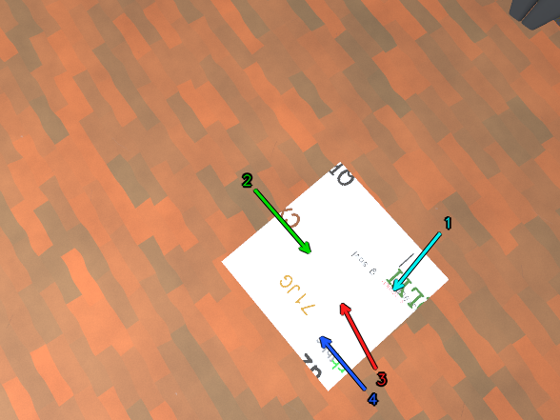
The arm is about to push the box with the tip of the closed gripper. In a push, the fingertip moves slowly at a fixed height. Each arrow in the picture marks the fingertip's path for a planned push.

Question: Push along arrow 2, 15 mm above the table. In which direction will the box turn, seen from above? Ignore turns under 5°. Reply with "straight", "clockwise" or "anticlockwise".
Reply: straight
